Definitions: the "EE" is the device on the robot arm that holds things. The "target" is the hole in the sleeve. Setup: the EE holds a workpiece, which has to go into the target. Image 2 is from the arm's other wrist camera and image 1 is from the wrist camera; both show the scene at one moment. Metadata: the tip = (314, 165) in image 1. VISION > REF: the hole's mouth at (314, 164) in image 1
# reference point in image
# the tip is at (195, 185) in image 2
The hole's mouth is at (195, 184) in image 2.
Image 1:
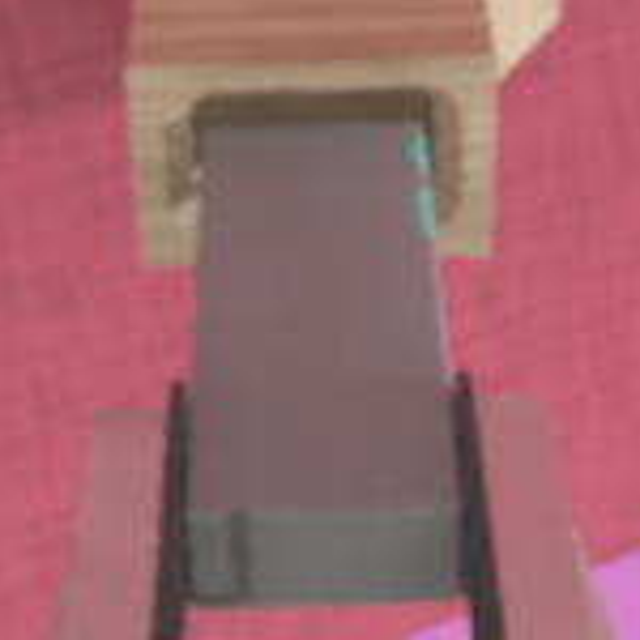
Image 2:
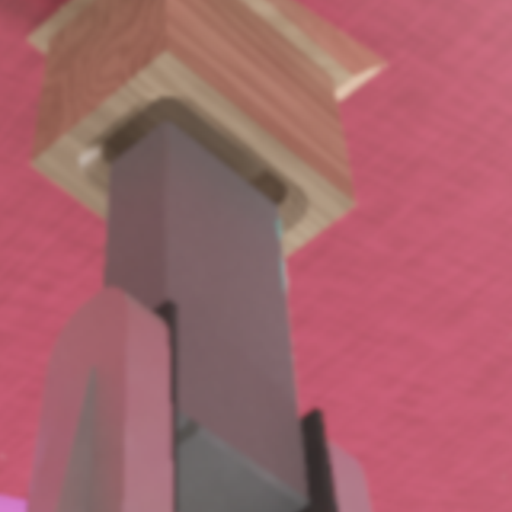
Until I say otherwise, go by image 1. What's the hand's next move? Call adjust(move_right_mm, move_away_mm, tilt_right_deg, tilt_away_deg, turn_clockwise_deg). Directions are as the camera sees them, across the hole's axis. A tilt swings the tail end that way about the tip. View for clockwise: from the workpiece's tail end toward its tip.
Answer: adjust(0.0, 0.0, 0, 0, 0)
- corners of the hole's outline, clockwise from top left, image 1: (186, 111), (438, 103), (437, 215), (193, 222)
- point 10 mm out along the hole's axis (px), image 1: (316, 257)
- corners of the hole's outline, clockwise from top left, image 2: (90, 163), (166, 100), (297, 205), (221, 262)
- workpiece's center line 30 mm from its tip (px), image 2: (200, 431)
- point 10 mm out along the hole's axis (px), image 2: (196, 254)
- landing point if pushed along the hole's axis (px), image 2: (195, 184)
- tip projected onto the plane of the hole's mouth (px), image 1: (314, 164)
